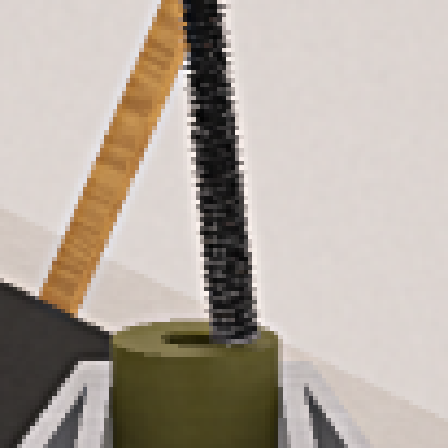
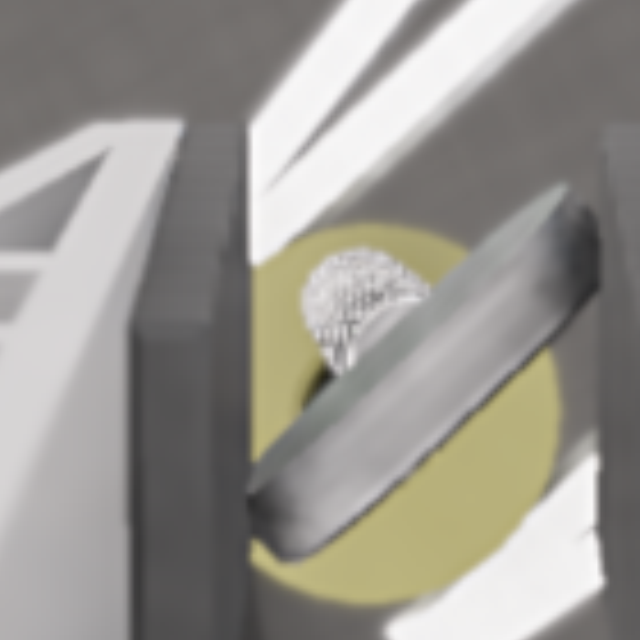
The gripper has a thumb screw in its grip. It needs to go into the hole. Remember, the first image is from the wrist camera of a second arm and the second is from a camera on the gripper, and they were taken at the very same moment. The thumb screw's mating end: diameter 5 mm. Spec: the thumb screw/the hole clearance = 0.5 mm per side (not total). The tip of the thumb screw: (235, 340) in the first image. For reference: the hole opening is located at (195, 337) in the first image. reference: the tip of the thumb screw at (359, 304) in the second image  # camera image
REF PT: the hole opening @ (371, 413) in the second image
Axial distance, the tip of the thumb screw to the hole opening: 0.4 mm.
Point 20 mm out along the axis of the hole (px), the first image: (195, 132)
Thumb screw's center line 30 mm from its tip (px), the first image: (203, 25)
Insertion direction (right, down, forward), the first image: [0.00, 0.99, 0.15]
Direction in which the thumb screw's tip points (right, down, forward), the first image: [0.10, 0.98, 0.15]
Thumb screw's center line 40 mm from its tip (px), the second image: (428, 378)
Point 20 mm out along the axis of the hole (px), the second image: (365, 421)
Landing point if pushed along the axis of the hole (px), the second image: (359, 304)
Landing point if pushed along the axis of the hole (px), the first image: (235, 344)

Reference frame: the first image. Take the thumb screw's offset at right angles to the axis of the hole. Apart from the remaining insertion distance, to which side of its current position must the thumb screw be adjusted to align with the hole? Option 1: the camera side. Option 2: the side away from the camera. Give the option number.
2

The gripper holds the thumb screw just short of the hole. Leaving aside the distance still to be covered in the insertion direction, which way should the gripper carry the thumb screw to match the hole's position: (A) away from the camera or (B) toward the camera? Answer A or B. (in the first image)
A

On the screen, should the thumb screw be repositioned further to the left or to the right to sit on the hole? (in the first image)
It should be repositioned further to the left.

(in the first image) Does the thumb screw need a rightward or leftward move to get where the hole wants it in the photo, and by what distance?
Leftward, 4 mm

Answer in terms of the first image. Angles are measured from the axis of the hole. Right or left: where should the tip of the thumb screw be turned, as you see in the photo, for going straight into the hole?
left

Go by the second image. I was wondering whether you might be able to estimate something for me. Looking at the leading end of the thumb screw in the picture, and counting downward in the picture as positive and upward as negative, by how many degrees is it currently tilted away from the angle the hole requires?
-4°
